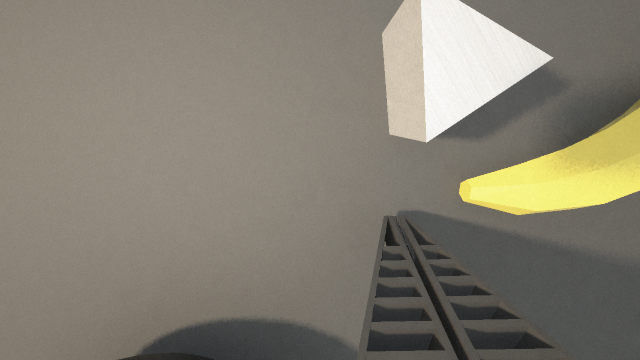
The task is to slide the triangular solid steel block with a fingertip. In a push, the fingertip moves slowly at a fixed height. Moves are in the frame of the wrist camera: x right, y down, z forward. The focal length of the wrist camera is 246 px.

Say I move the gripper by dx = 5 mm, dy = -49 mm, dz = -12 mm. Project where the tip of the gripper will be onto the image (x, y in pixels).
[413, 109]

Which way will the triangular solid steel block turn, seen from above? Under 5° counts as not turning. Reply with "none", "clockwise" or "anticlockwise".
clockwise
